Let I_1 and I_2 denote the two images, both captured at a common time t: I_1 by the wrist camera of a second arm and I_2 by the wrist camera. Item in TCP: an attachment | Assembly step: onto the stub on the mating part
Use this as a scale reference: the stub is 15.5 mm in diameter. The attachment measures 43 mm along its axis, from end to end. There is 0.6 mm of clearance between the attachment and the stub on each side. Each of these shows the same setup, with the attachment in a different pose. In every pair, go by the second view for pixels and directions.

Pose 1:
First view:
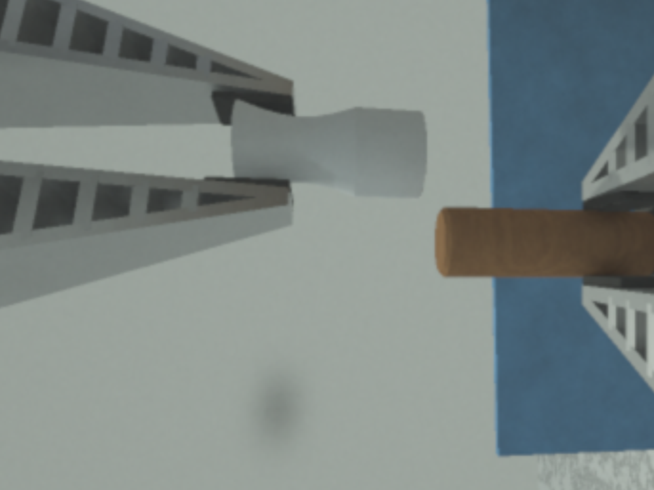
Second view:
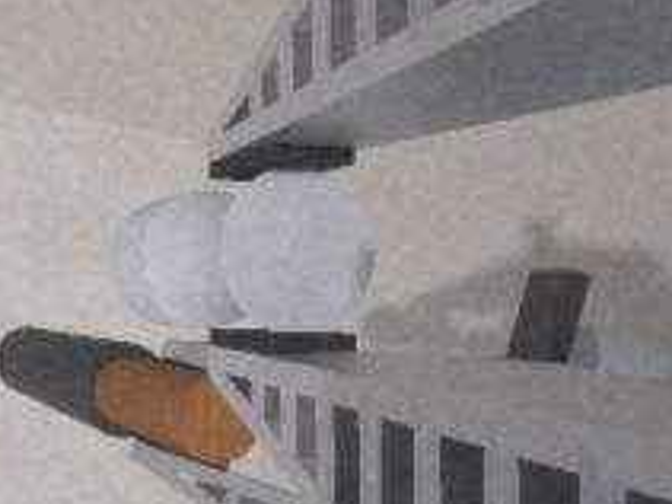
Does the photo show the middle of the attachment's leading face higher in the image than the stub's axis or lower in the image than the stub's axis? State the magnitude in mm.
higher, 26.1 mm

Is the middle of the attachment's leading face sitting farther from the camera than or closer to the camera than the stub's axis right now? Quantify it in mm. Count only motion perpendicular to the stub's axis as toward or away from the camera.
closer, 14.1 mm

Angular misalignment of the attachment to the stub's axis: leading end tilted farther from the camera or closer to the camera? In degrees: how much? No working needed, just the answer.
0°
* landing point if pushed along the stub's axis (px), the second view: (165, 262)

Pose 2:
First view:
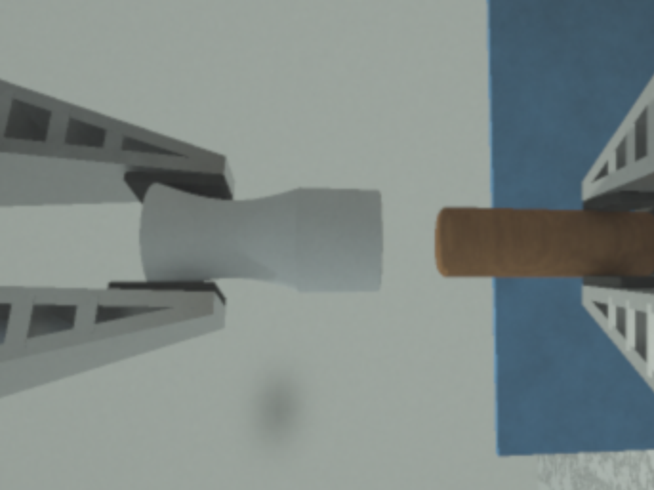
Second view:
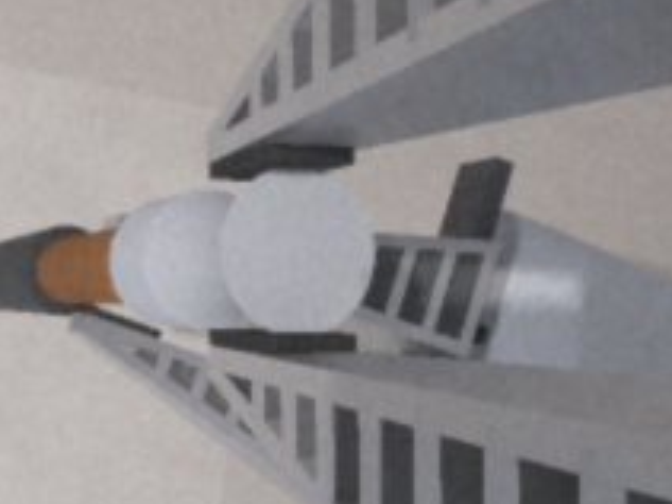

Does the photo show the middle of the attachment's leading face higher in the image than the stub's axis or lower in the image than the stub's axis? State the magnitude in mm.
0.0 mm

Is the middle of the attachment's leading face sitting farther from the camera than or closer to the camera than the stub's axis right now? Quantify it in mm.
0.0 mm

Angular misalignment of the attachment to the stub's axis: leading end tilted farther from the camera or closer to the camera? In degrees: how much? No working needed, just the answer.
0°
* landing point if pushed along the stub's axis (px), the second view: (142, 264)
